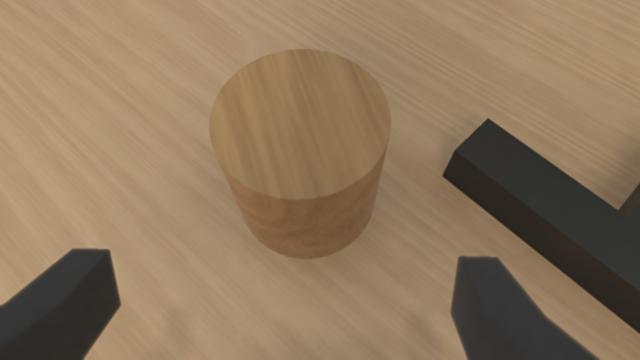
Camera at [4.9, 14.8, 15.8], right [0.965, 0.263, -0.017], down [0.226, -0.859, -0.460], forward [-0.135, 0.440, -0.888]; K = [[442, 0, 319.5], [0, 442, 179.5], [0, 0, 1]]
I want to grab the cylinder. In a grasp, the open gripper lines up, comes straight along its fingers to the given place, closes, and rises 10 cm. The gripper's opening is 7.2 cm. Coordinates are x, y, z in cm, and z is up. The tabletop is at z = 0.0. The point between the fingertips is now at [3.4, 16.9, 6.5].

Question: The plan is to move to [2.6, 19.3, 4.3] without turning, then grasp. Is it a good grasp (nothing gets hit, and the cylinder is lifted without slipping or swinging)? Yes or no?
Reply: No

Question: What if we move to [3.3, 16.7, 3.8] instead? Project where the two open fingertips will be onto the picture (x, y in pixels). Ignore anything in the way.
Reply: [150, 309] and [423, 315]

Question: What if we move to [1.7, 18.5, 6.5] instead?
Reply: [83, 195] and [390, 200]

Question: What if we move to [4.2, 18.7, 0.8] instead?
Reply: [232, 276] and [442, 280]
